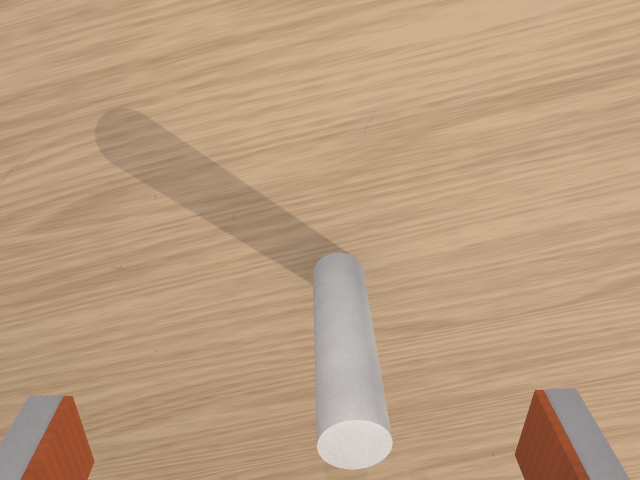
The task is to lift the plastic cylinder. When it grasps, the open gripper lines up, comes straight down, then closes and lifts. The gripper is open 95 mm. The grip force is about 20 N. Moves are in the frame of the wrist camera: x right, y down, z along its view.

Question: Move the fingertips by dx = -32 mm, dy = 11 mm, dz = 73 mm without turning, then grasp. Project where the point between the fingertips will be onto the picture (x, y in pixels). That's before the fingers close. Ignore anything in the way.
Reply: (222, 382)

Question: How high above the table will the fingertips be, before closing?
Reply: 72 mm

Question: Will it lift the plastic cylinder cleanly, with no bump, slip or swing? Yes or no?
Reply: No
